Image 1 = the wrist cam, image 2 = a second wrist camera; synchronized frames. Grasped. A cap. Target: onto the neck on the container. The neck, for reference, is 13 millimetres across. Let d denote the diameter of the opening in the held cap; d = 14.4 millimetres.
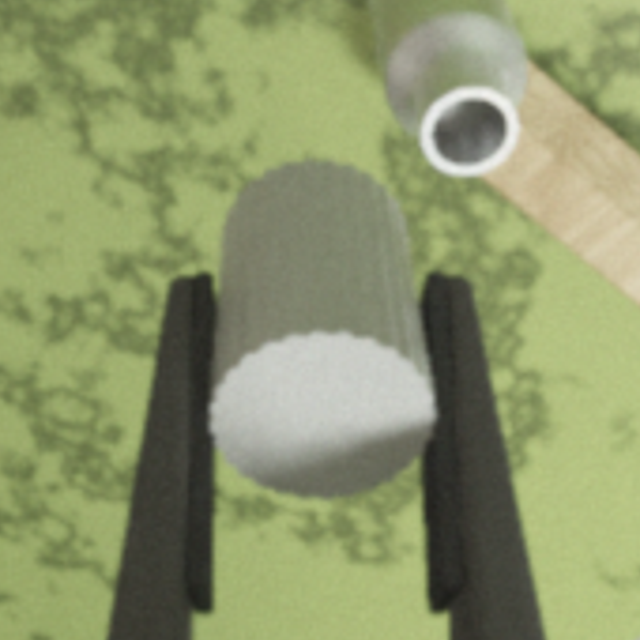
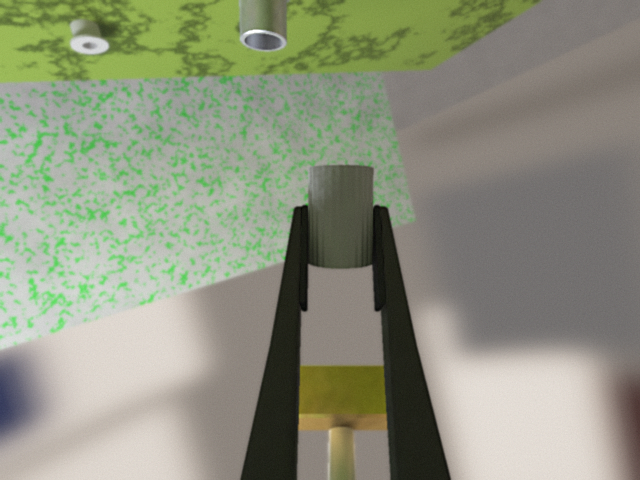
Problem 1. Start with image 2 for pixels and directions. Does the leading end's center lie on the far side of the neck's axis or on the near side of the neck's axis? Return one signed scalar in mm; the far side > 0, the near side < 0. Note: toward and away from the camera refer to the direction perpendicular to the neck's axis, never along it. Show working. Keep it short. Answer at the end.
Image 2: leading end at (340, 168), neck at (263, 42)
Image 1: leading end at (313, 240), neck at (469, 132)
Let g be the gap along the axis, d the offset away from image 2's camera, and s the offset to the right in image 2
s ≈ 22.2 mm
In image 2 it looks 32.4 mm out along the axis: 0.93 g + 0.38 d - 0.04 s = 32.4
In image 1 it looks 6.1 mm out along the axis: 0.49 g - 0.8 d - 0.34 s = 6.1
Solving: g = 34.2 mm, d = 3.9 mm
Answer: 3.9

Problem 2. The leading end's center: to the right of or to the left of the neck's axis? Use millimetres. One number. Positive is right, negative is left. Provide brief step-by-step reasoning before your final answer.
Leading end at (340, 168), neck at (263, 42)
Gap along the axis ≈ 34.4 mm
Pushed straight on, it lands at (341, 49)
Its miss has a component of 77.3 px right
Scale that way ≈ 3.48 px/mm
Offset = 77.3 / 3.48 = 22.2 mm
Answer: 22.2
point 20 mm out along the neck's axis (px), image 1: (491, 211)
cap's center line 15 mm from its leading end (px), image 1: (317, 324)
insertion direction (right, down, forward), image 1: [0.00, -0.64, 0.76]
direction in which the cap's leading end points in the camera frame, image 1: [0.00, -0.64, 0.76]
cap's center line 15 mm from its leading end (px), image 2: (340, 217)
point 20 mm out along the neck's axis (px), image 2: (265, 115)
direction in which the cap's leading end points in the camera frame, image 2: [0.00, -0.99, -0.10]
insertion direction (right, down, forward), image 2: [0.00, -0.99, -0.10]
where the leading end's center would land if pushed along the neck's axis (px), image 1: (306, 96)
